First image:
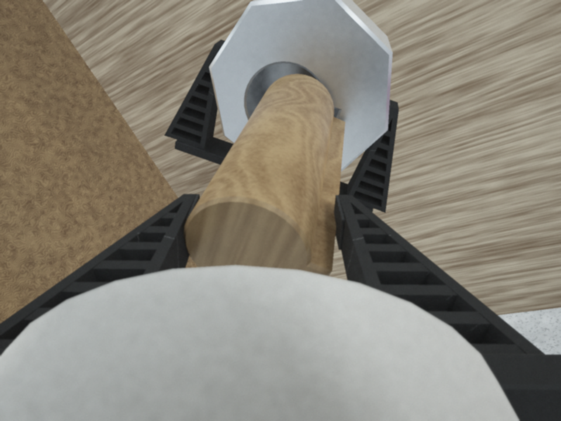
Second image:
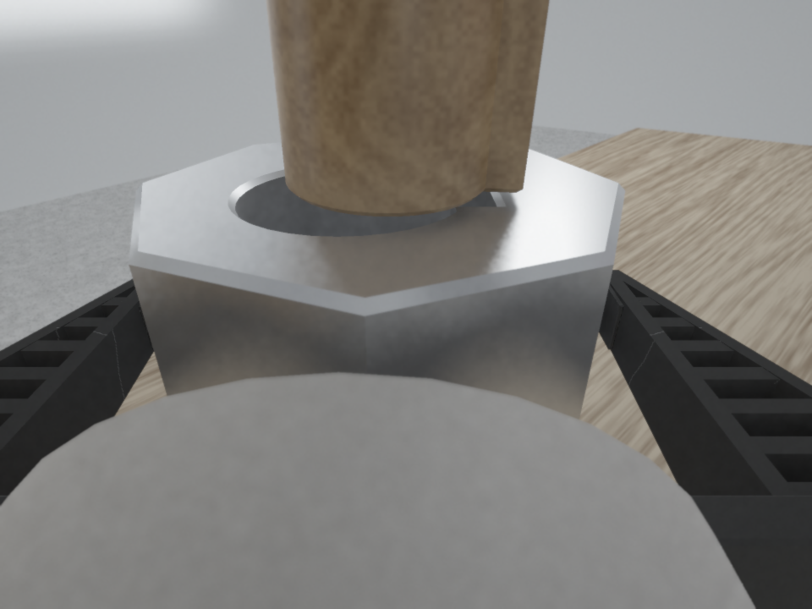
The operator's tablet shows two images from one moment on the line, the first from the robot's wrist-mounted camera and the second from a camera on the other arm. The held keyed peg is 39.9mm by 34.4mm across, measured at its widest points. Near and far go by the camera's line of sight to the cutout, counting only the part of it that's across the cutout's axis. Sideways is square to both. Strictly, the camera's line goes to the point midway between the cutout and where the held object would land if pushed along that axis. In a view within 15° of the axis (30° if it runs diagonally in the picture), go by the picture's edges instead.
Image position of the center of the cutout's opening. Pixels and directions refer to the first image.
(285, 106)
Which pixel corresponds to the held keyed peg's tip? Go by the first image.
(297, 110)
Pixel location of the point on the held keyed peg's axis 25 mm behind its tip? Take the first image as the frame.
(289, 132)
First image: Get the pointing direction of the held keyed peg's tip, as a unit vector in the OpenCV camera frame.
[0.18, -0.60, 0.78]
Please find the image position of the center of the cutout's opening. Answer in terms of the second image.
(349, 191)
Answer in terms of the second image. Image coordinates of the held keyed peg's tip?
(387, 181)
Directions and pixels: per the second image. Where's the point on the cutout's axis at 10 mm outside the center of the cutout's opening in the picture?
(346, 132)
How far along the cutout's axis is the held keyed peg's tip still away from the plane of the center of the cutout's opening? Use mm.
2 mm
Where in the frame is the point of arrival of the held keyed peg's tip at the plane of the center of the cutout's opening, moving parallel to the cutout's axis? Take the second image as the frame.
(387, 190)
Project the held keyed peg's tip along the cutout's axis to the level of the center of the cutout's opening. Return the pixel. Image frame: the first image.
(298, 109)
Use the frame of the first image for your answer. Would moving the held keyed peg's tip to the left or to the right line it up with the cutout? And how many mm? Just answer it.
6 mm left
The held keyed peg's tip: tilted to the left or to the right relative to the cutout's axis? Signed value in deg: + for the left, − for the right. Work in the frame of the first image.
+1.0
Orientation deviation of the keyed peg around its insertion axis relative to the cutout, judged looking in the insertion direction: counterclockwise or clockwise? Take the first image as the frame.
clockwise
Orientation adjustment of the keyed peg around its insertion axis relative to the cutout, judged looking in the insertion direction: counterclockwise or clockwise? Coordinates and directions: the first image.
counterclockwise
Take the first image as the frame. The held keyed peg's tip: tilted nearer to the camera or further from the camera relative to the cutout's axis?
Nearer
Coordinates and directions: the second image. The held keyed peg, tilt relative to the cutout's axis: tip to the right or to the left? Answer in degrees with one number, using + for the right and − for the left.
-0.7
